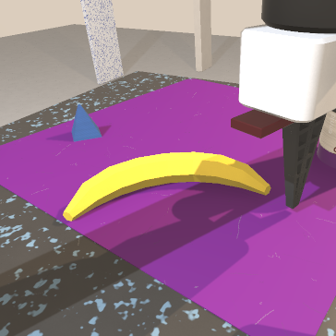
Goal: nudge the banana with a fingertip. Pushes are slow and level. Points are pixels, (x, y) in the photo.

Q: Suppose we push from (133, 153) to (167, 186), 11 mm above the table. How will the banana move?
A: It slides, and turns counterclockwise by about 25° (seen from above).
